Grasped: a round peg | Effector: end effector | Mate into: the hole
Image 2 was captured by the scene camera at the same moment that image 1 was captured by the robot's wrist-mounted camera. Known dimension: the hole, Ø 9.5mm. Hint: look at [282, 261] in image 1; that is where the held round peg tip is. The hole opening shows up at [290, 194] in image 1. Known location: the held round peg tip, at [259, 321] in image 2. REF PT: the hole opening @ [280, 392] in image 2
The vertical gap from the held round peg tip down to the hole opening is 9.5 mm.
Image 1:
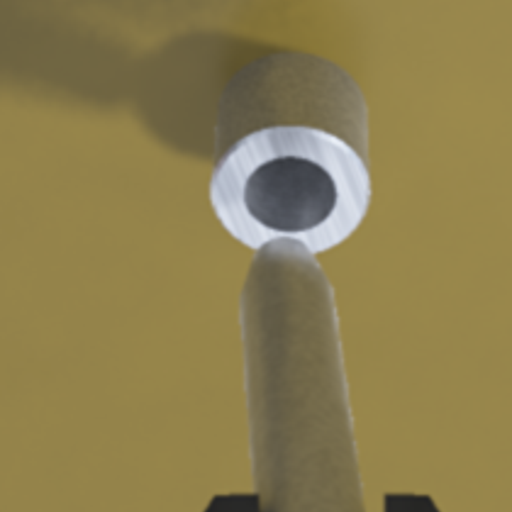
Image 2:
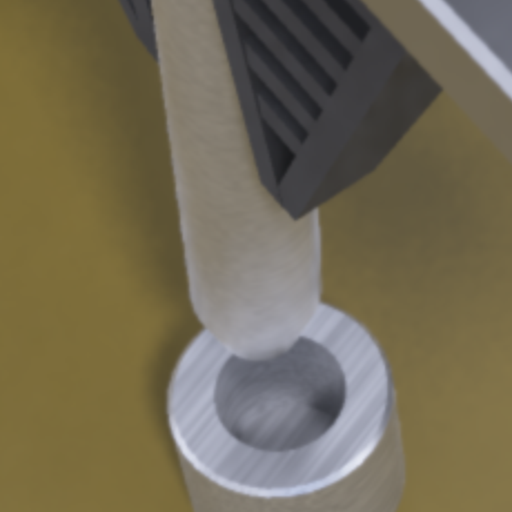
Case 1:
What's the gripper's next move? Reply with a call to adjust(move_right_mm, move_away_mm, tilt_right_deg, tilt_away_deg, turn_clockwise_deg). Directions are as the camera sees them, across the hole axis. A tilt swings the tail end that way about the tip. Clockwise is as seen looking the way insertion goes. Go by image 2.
adjust(0.4, -0.5, -3, 5, 0)
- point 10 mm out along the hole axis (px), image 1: [288, 263]
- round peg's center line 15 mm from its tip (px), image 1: [295, 378]
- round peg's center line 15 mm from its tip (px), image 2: [249, 220]
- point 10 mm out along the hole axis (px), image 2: [265, 322]
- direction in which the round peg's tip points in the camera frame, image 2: [-0.03, 0.50, 0.86]
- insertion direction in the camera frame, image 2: [0.04, 0.56, 0.83]
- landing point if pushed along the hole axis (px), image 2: [272, 387]
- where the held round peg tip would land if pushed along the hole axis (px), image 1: [284, 196]
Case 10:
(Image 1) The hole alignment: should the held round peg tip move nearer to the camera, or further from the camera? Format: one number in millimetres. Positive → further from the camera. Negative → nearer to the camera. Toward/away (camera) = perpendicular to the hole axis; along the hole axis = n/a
-0.2
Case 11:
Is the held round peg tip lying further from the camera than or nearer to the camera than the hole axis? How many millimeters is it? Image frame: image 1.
further, 0.2 mm
